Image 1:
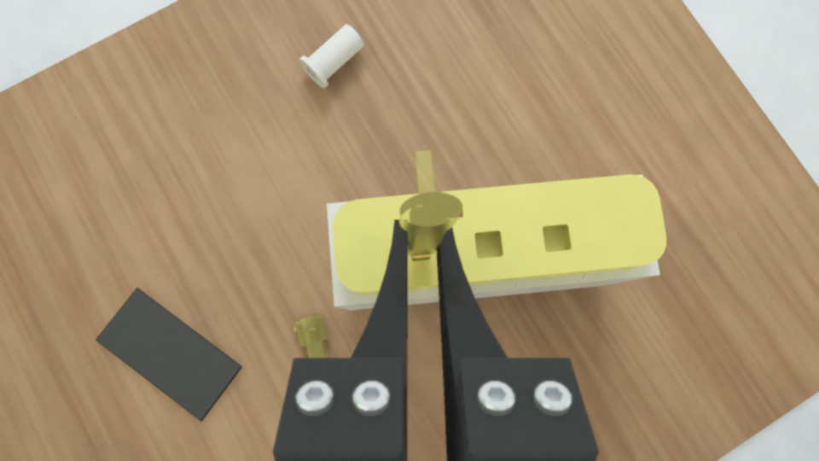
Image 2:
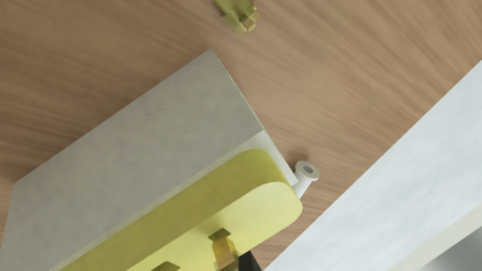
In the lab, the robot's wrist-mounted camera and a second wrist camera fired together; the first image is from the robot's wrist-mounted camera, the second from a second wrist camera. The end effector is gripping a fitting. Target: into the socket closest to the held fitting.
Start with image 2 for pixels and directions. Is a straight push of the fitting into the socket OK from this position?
Yes. It's lined up and straight, so slide it straight in.
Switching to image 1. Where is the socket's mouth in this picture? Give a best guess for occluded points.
x=420, y=250
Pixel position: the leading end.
x=420, y=250
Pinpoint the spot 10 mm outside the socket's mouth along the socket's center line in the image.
x=421, y=246
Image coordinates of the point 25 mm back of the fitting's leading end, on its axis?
x=423, y=236
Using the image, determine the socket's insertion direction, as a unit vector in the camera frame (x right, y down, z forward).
[-0.01, 0.17, 0.99]
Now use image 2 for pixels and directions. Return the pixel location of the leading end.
x=221, y=239
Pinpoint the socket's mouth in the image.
x=219, y=235
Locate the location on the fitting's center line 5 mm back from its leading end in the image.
x=226, y=254
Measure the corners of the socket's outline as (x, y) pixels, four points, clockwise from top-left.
x=207, y=237, x=222, y=227, x=231, y=233, x=216, y=243
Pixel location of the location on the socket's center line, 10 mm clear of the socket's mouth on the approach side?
x=230, y=266
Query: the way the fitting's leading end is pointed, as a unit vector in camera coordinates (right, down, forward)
[-0.34, -0.63, 0.70]
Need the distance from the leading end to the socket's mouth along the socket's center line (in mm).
1.3
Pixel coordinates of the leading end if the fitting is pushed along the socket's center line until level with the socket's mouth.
x=219, y=235
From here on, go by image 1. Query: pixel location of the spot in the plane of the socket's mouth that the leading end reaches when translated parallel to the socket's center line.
x=420, y=250
